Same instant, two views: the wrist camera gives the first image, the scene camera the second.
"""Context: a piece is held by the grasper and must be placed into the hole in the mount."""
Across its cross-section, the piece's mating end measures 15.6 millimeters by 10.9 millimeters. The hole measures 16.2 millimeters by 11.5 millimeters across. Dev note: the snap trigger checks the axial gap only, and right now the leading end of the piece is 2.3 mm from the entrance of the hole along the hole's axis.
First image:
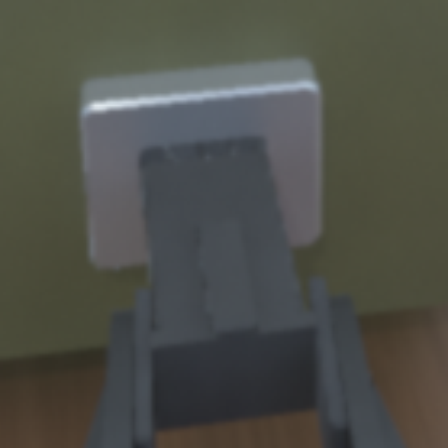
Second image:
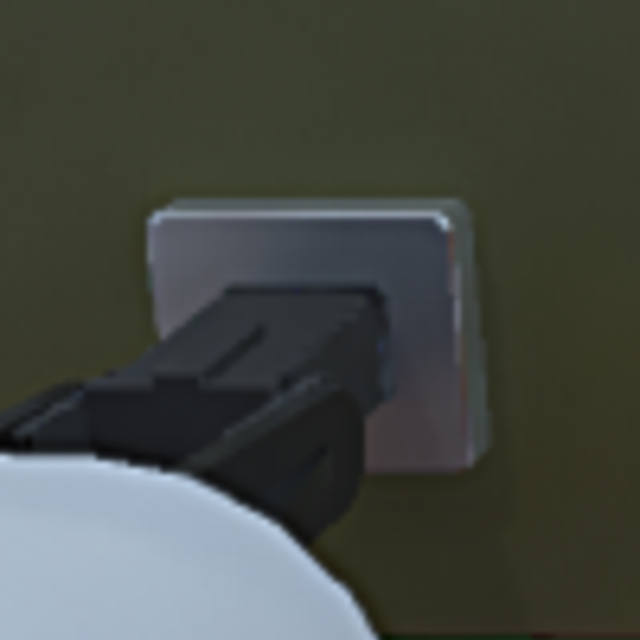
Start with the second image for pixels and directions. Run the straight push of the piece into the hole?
Yes. It's lined up and straight, so slide it straight in.
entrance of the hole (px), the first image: (204,179)
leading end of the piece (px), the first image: (206,191)
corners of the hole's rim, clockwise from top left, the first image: (138,148), (267,134), (268,209), (142,223)
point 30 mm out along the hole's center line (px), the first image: (234,376)
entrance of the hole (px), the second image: (307,344)
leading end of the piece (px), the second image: (298,351)
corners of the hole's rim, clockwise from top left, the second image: (218,284), (385,285), (396,404), (230,403)
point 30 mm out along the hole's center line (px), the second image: (183,449)
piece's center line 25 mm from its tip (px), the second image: (196,438)
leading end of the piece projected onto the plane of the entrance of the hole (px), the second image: (307,344)
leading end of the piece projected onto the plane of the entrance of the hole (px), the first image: (204,179)
